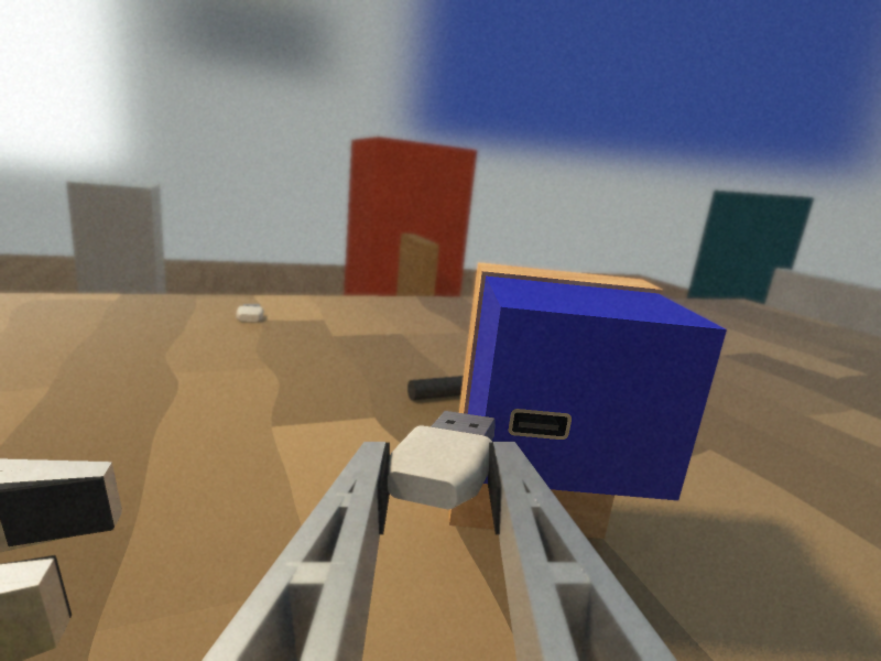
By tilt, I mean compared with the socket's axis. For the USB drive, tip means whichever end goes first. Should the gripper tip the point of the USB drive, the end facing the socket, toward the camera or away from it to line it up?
Toward the camera
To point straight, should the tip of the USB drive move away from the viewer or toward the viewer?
toward
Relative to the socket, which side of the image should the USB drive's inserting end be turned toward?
Left
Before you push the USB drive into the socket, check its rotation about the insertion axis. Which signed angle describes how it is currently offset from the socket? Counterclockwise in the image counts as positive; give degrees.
+6°
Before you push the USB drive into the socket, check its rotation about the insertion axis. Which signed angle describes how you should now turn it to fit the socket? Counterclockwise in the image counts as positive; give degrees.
-6°
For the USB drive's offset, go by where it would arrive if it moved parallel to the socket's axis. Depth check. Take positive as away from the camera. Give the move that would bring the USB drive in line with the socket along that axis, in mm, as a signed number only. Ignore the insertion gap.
+6.8
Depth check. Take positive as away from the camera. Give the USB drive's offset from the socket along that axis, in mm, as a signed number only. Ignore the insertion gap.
-6.8
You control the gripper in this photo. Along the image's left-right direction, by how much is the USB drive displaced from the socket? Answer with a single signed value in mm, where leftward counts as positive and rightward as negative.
+15.7 mm
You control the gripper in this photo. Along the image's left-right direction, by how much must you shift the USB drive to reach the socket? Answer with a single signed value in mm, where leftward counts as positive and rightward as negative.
-15.7 mm
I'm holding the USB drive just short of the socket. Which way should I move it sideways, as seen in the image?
Right.
